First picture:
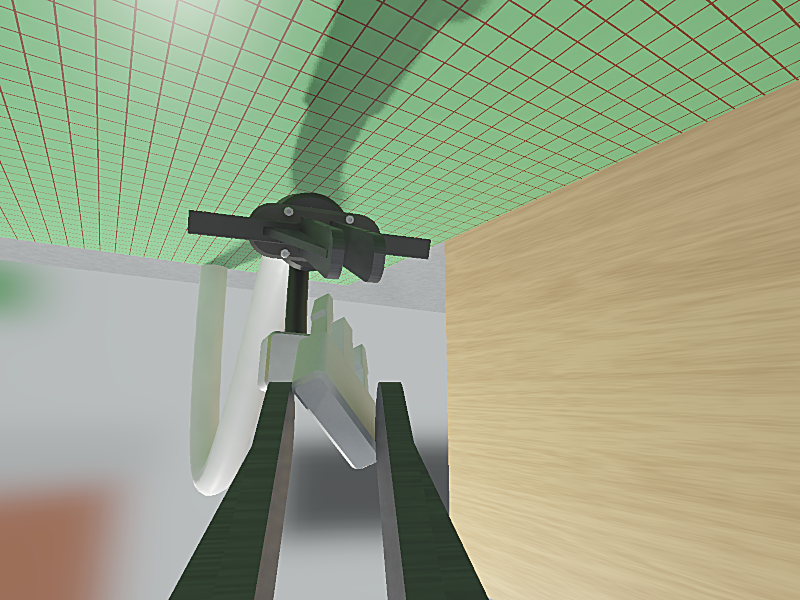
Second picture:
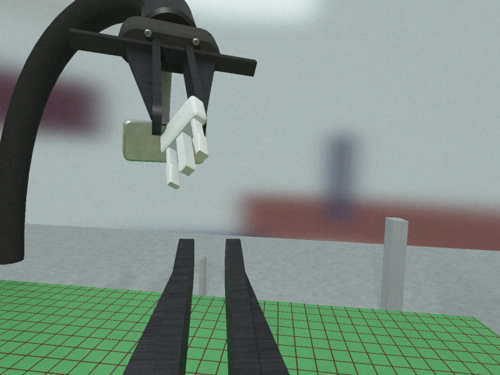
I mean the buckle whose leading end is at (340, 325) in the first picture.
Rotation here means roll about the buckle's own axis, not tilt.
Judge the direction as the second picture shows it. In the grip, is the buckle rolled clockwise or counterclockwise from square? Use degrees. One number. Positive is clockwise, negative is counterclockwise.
31
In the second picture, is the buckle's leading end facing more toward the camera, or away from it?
toward
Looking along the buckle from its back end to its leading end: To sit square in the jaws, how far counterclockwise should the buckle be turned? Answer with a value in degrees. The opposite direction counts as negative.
-31
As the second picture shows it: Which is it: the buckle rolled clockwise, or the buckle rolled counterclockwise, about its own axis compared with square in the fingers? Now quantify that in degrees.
clockwise, 31°
